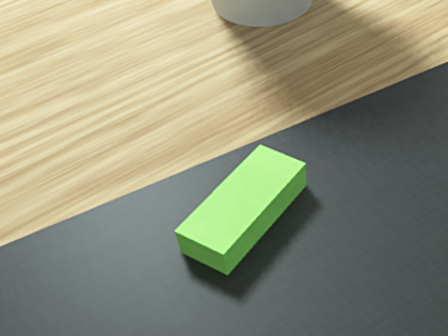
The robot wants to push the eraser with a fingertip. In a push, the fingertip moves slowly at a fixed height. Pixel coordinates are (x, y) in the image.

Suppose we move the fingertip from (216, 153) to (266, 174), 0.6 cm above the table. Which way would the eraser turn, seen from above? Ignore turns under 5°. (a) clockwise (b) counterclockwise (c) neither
a
